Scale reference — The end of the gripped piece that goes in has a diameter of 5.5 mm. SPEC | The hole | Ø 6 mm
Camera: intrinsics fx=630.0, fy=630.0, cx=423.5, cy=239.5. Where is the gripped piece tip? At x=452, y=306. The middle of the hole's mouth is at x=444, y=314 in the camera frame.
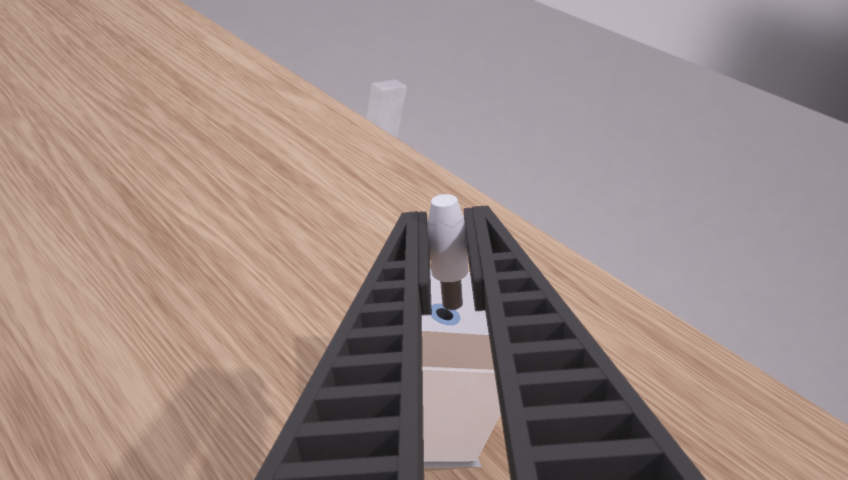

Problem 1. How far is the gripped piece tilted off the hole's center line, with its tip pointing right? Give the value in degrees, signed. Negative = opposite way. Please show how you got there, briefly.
Tip at x=452, y=306
30 mm back along its center line: x=444, y=205
If it were straight, that would be at x=491, y=211
The difference has a component of 45.5 px left
At about 4.19 px/mm, that's 45.5 / 4.19 = 10.9 mm
Its back end leans asin(10.9 / 30) = 21° that way, so its tip points right
=> +21
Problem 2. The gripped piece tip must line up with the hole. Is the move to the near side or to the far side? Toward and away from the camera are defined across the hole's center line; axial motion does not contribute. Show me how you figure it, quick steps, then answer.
Tip at x=452, y=306, hole at x=444, y=314
Gap along the axis ≈ 25.2 mm
Pushed straight in, it lands at x=425, y=373
Its miss has a component of 61.7 px to the near side
Scale that way ≈ 2.09 px/mm
Offset = 61.7 / 2.09 = 29.5 mm
=> far side
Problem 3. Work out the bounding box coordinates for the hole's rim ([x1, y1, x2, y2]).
[435, 308, 453, 320]
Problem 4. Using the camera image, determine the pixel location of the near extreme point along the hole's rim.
x=442, y=319
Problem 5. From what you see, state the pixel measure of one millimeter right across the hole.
3.1
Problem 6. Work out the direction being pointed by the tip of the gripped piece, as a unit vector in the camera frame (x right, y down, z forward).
[0.09, 0.85, 0.51]
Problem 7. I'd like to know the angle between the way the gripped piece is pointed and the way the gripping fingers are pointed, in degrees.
90°
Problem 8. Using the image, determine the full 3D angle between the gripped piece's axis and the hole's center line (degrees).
22°
